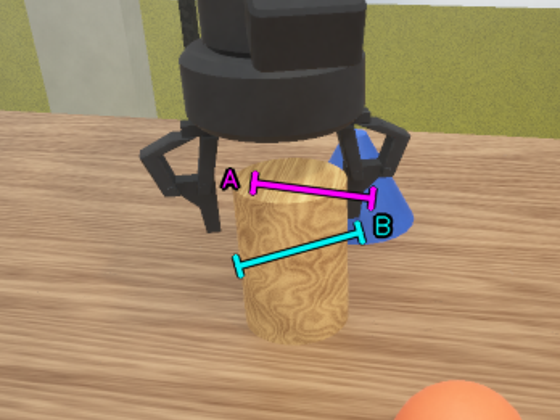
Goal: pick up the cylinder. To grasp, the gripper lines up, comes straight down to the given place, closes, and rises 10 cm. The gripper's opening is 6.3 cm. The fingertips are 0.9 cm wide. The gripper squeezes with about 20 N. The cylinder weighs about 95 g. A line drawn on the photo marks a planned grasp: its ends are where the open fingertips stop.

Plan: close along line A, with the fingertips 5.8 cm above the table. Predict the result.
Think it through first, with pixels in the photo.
Open fingertips: (254, 183) and (372, 198)
Way in: clear.
The fingers overlap it by 1.7 cm from their tips.
They meet a corner or a slope.
That's too steep for friction to hold.
Answer: It slips out as the fingers close.
